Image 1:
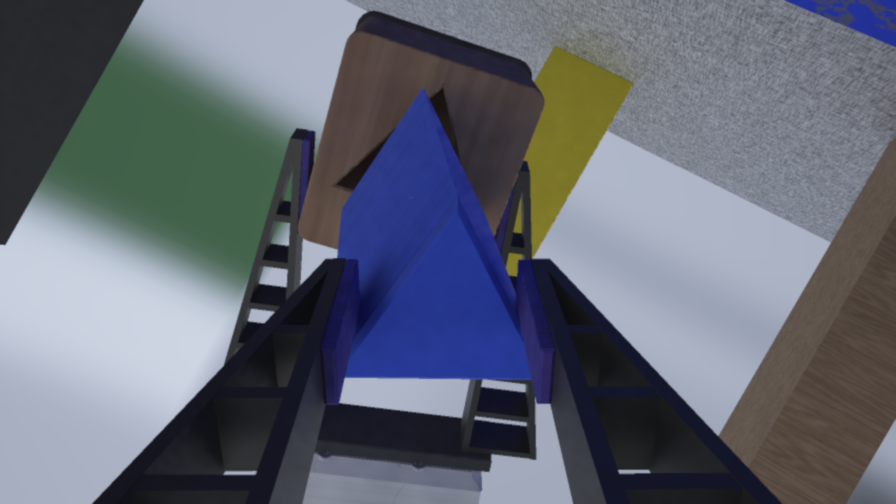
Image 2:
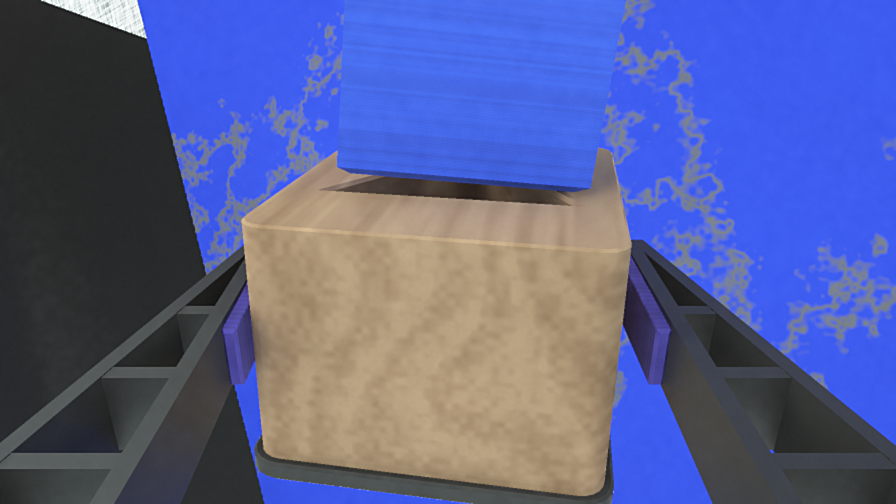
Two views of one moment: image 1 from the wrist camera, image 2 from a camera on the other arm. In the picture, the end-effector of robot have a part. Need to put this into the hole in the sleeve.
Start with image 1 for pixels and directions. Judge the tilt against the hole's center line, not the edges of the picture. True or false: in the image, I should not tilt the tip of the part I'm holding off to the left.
True
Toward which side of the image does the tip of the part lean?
Left
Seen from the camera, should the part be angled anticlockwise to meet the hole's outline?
No
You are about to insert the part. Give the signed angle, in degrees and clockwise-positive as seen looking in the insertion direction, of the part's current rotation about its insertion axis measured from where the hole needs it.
-13°
